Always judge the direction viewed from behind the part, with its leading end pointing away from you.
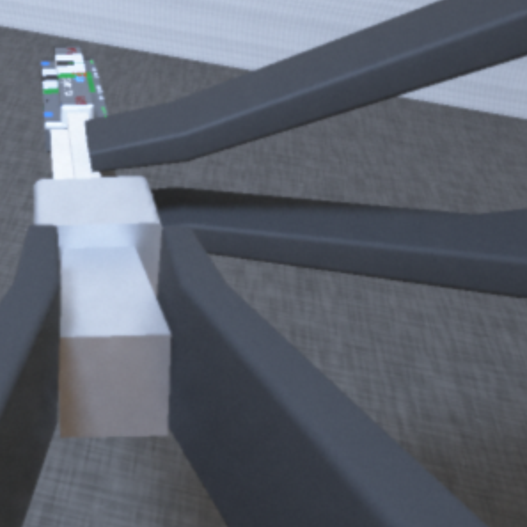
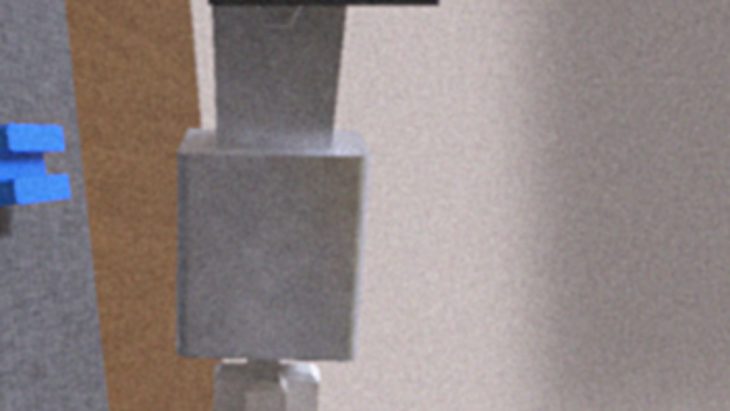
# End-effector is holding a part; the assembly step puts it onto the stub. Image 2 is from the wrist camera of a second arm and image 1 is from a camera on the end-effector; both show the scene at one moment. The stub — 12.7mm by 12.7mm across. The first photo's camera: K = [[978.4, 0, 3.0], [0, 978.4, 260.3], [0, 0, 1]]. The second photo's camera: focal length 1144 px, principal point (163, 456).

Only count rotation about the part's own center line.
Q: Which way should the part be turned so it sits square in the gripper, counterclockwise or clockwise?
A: clockwise
